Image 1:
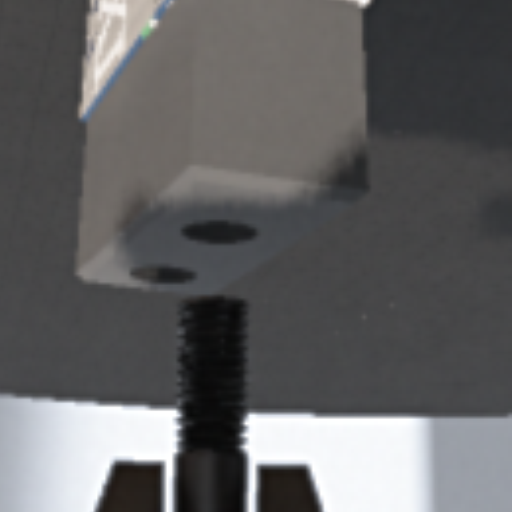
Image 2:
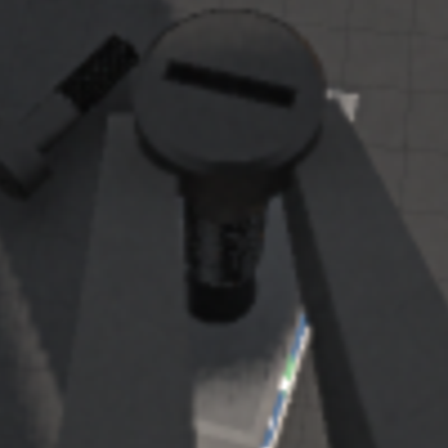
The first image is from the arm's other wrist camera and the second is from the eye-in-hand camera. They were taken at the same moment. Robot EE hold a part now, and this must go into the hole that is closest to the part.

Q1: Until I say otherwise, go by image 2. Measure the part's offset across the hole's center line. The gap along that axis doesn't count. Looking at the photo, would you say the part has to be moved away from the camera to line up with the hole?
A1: No
